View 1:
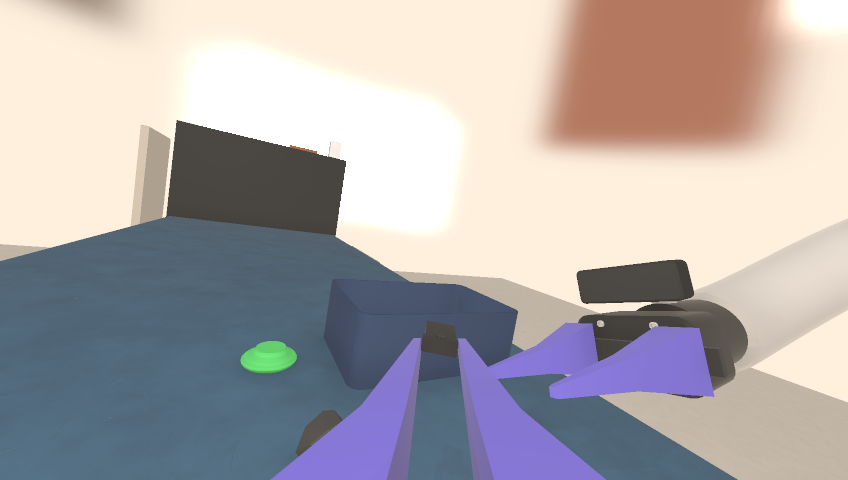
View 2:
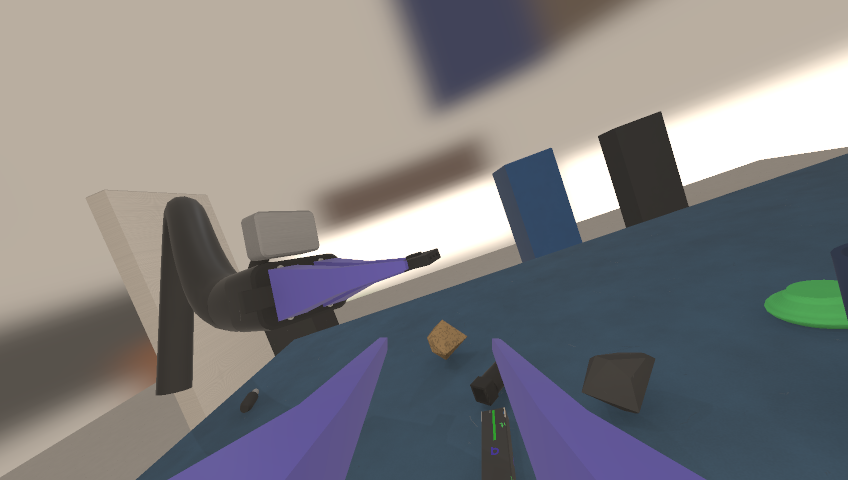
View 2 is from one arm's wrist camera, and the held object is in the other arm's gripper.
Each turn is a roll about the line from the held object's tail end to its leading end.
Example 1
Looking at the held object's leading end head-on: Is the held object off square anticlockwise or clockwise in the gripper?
Anticlockwise
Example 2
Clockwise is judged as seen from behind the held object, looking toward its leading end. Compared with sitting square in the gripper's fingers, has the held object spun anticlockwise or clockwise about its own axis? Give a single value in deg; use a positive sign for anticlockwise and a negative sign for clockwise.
-11
